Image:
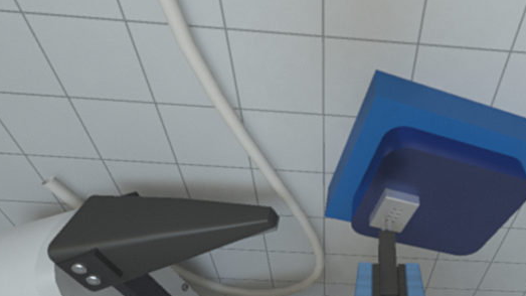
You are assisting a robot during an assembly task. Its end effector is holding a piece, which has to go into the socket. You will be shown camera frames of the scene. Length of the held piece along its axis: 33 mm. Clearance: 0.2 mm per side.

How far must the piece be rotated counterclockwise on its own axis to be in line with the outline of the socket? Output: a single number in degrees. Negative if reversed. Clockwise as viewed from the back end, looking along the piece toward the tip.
-19
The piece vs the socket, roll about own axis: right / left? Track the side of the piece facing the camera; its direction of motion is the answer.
Left
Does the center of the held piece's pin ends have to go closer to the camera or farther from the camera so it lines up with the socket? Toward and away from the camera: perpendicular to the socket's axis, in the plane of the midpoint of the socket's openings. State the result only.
Closer
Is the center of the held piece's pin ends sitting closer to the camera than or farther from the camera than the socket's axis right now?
Farther
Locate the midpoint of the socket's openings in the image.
(393, 216)
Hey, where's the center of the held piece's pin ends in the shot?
(385, 223)
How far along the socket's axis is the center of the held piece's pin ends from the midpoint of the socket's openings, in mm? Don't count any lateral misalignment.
1.9 mm
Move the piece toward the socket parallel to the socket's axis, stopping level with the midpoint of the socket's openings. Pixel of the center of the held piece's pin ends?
(385, 219)
